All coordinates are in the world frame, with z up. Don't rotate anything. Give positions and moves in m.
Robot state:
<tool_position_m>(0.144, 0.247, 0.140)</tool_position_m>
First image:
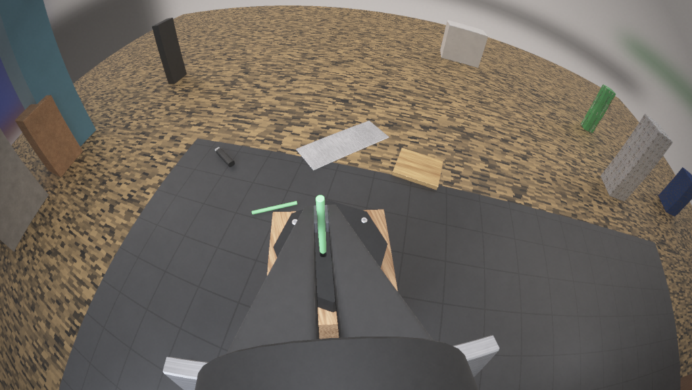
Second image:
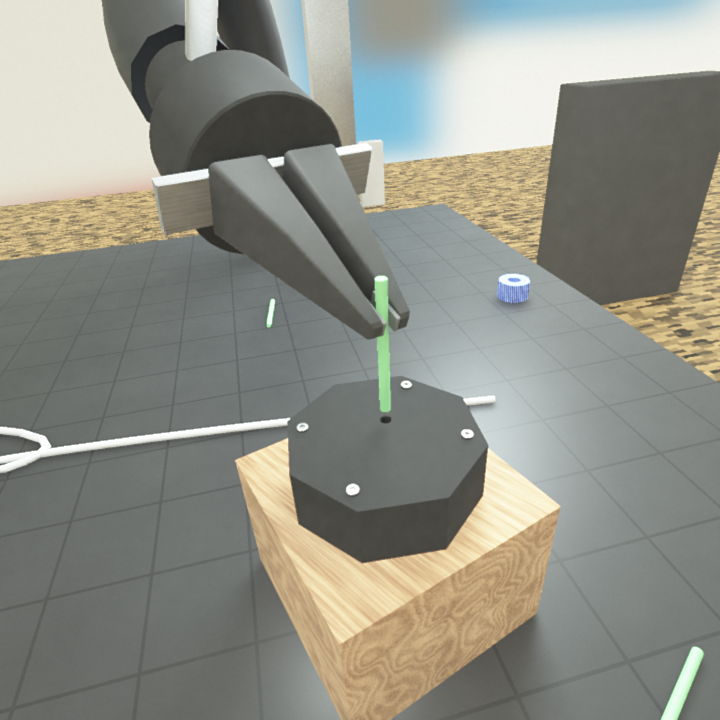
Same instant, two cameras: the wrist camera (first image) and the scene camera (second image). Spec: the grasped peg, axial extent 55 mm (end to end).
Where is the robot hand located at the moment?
(0.144, 0.247, 0.140)

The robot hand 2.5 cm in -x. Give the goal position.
(0.119, 0.247, 0.140)

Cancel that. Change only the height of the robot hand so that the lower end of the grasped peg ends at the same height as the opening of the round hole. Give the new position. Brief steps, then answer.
Now at (0.144, 0.247, 0.140)
Move by (0.000, 0.000, -0.005)
x: 0.144 + 0.000 = 0.144
y: 0.247 + 0.000 = 0.247
z: 0.140 - 0.005 = 0.135
Final answer: (0.144, 0.247, 0.135)
